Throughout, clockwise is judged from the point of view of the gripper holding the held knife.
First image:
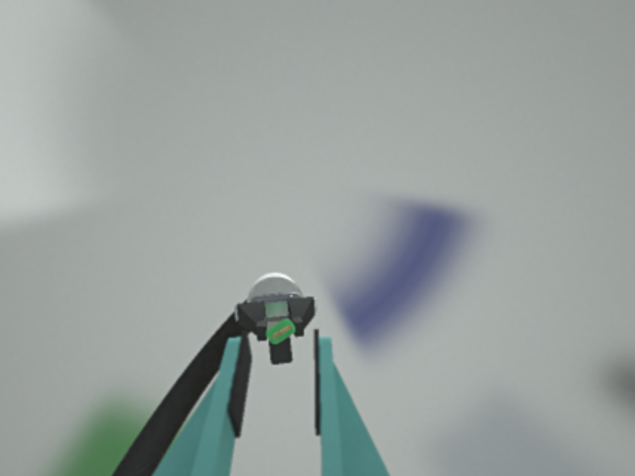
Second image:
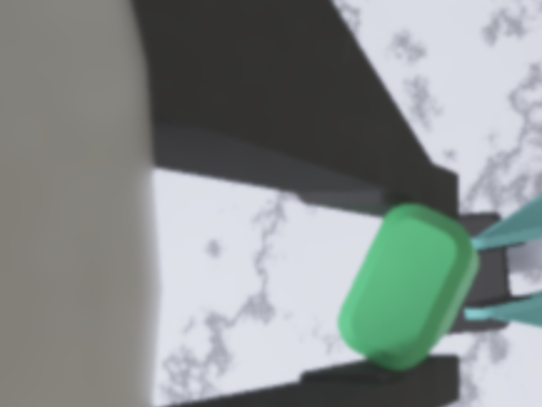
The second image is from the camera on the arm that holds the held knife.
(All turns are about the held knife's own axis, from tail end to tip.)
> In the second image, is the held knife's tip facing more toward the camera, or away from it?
away

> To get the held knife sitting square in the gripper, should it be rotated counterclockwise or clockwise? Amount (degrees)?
26° counterclockwise
